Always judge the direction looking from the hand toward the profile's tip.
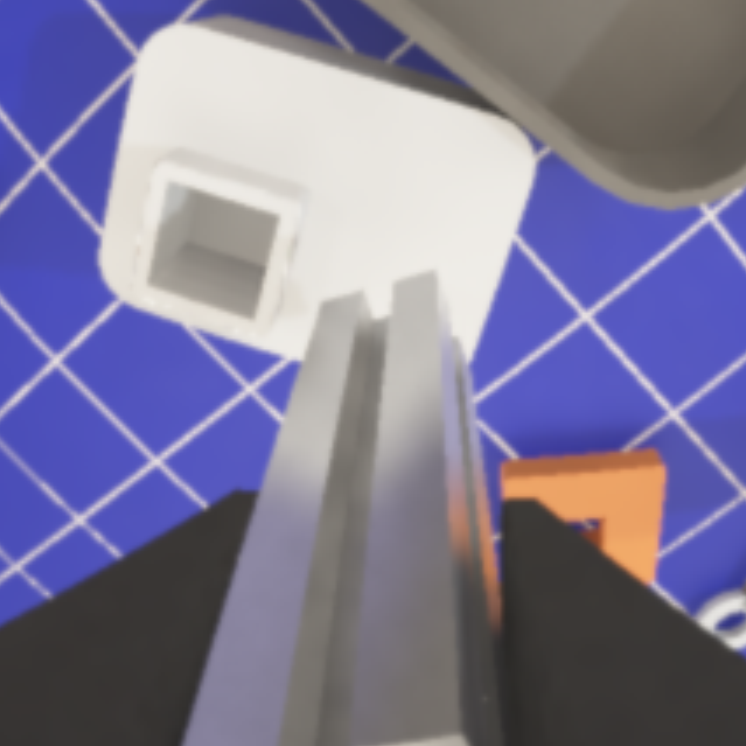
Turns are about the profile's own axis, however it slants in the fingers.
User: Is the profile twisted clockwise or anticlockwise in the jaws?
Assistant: Anticlockwise
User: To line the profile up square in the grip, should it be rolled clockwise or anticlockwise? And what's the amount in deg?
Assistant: 16.9° clockwise
